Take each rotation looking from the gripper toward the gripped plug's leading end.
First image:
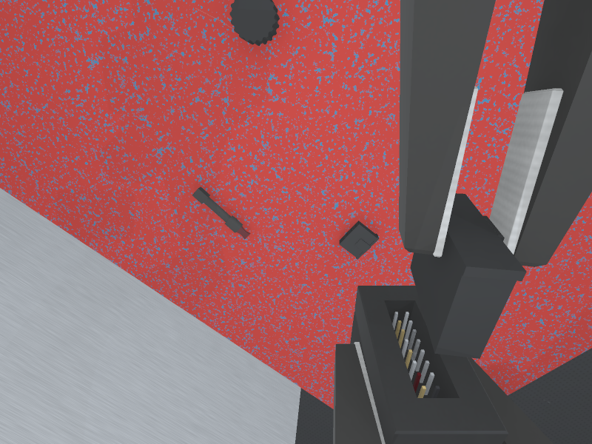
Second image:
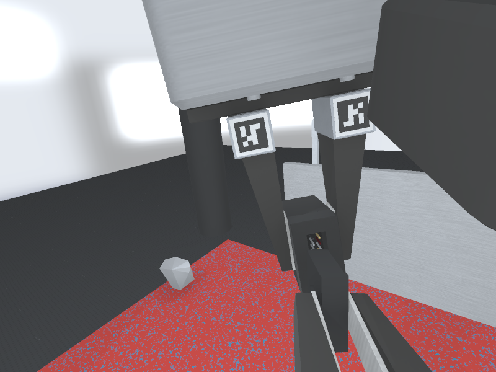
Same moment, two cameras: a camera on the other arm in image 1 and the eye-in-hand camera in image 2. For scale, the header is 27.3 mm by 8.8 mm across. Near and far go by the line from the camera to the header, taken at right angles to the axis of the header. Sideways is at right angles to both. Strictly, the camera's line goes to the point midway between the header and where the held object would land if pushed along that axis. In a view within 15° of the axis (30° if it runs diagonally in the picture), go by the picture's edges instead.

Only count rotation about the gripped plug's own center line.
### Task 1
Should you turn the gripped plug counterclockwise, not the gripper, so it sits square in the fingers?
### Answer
No
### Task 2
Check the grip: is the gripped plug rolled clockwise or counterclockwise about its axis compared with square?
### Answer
Counterclockwise
